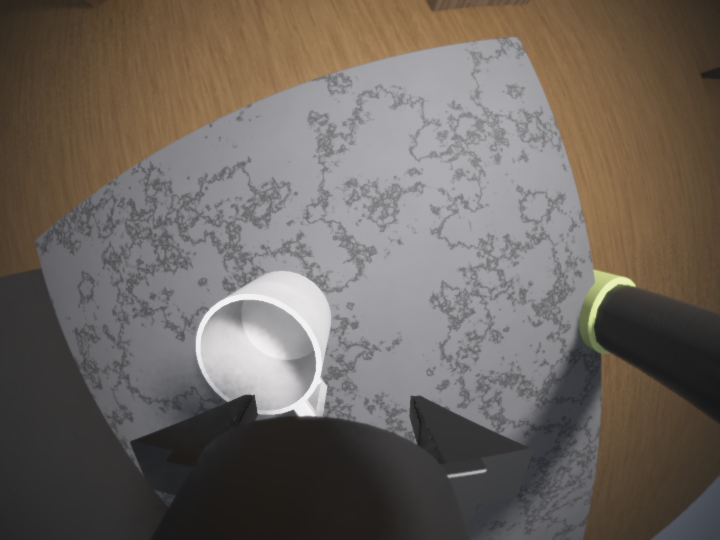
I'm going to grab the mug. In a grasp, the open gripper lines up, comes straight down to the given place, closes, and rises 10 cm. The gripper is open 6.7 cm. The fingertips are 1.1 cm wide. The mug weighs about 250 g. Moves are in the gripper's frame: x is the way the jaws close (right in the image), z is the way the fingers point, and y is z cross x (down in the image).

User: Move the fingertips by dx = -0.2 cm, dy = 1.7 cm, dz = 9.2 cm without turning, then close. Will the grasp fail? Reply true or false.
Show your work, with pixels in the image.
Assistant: Open fingertips: [290, 356] and [384, 356]
Their height above the table: 7.0 cm
Way in: clear.
The fingers overlap it by 2.3 cm from their tips.
Width at the pads: 0.5 cm
Once gripped, the pads press on it head-on.
Weight: about 250 g
Center of mass: [277, 338], 3.8 cm horizontally from the middle of where it's gripped
The pads can hold that.
Answer: false

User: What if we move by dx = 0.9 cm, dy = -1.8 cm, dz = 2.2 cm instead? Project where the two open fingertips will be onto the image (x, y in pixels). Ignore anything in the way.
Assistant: [282, 349] and [423, 348]

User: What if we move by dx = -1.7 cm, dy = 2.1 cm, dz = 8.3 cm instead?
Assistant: [268, 367] and [364, 368]

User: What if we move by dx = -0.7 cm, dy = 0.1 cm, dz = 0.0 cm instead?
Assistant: [242, 405] and [393, 408]

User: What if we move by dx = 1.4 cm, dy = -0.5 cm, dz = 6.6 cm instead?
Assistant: [306, 342] and [414, 340]
